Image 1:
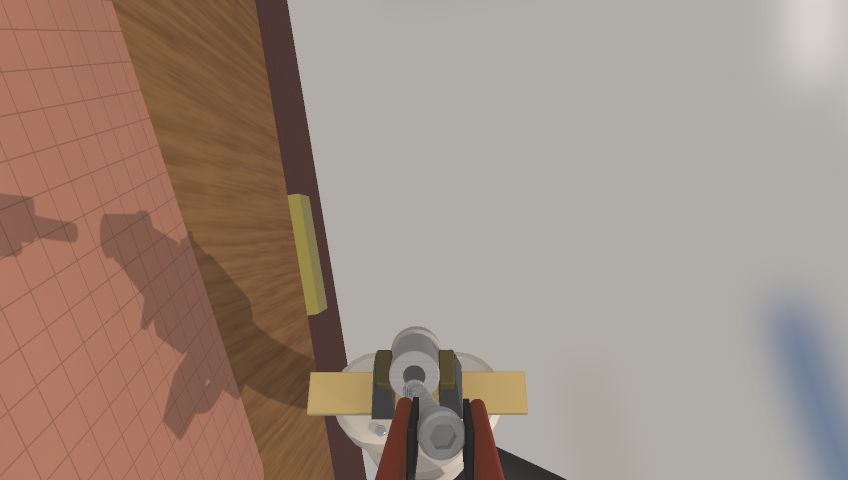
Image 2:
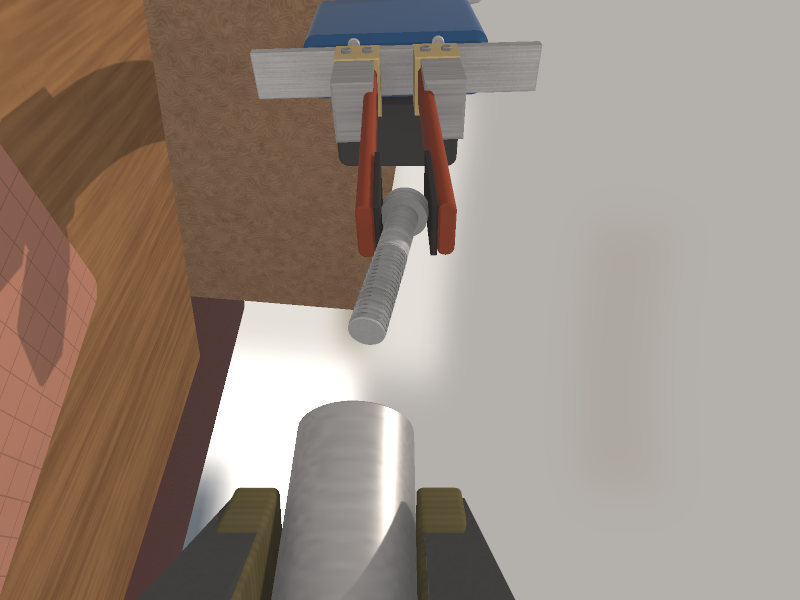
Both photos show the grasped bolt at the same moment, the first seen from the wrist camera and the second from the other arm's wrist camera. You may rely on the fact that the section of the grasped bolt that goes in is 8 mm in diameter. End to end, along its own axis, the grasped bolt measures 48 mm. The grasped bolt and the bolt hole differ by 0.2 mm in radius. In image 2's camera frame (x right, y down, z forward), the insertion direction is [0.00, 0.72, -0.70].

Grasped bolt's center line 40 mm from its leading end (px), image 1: (437, 427)

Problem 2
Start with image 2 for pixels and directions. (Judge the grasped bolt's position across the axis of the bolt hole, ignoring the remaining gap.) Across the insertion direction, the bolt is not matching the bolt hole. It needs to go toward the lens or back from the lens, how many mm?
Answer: Toward the lens, 2.0 mm.

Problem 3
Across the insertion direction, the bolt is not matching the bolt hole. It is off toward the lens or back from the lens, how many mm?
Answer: Back from the lens, 2.0 mm.
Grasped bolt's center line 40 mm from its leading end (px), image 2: (401, 222)
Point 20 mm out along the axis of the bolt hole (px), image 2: (362, 338)
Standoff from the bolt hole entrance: 23.2 mm

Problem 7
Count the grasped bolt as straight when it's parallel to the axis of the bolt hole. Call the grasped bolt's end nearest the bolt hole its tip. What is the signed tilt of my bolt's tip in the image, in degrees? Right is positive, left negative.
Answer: -11°
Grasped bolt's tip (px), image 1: (413, 390)
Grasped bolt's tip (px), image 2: (366, 332)
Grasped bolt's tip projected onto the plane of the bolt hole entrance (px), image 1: (415, 371)
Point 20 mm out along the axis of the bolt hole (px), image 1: (412, 393)
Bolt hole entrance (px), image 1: (414, 376)

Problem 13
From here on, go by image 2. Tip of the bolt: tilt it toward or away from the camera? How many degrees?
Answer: Away, 3°

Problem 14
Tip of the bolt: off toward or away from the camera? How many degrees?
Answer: Toward, 3°
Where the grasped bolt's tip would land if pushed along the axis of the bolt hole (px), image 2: (360, 437)
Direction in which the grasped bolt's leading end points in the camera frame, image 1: [-0.17, 0.01, 0.99]
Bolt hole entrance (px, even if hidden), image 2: (356, 431)
